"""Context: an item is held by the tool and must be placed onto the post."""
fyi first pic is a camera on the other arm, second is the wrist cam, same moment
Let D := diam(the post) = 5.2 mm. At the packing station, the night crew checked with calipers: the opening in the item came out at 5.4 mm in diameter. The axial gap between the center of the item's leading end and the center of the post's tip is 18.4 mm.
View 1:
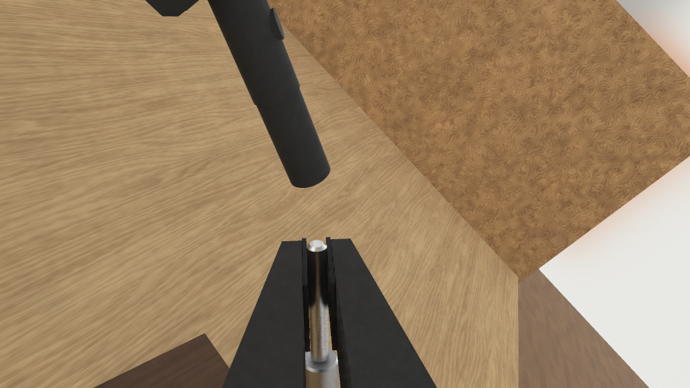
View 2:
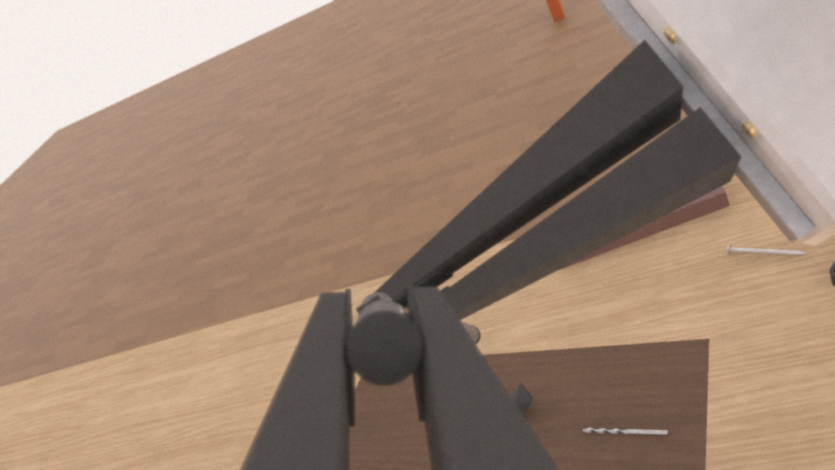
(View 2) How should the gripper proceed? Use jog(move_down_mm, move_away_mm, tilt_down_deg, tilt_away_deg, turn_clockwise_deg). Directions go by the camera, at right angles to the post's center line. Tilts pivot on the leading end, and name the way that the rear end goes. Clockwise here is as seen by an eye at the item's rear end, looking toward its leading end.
jog(-1.1, 0.4, -4, 20, 0)
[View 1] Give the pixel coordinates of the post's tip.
x=316, y=243
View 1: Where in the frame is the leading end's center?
x=310, y=175
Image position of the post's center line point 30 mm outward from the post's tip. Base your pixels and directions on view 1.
x=313, y=129
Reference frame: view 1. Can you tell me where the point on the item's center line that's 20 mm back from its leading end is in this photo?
x=280, y=103
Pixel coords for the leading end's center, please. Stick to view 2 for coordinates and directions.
x=377, y=309
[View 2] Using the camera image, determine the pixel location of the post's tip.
x=394, y=311
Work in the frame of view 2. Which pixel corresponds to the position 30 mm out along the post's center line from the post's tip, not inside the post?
x=365, y=301
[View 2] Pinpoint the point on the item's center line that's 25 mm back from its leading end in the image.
x=379, y=317
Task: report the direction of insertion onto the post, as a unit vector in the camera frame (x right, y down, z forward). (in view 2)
[0.23, 0.19, 0.95]
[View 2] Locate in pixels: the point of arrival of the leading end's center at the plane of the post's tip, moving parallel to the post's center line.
x=394, y=314
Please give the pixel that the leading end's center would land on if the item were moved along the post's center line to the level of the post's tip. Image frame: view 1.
x=312, y=242
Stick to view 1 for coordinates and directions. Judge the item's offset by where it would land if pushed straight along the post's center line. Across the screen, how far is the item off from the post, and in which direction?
1 mm to the left
